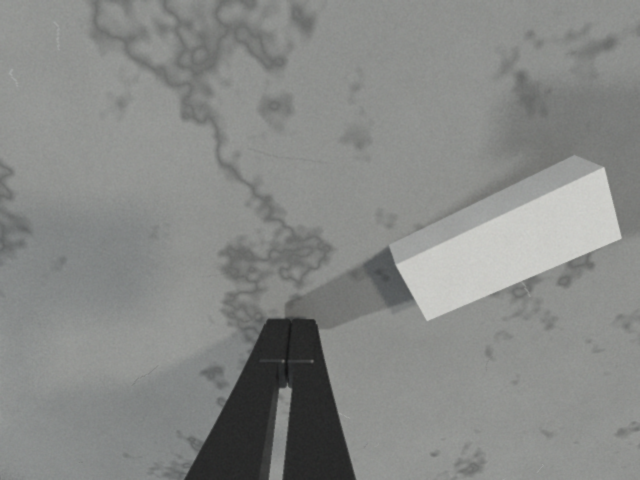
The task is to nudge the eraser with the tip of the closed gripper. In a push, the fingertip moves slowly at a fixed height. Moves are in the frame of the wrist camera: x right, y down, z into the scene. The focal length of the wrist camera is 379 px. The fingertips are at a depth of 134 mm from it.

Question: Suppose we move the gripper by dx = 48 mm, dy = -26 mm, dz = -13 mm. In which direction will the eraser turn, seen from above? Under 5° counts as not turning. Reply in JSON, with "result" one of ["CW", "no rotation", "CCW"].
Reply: {"result": "no rotation"}
